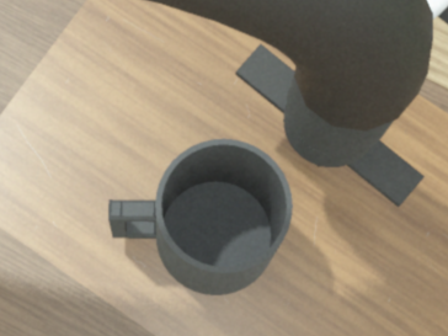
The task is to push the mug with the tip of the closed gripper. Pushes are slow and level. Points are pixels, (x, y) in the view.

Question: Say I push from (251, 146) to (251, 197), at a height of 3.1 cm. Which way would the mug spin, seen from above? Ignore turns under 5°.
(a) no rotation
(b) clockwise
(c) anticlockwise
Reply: b
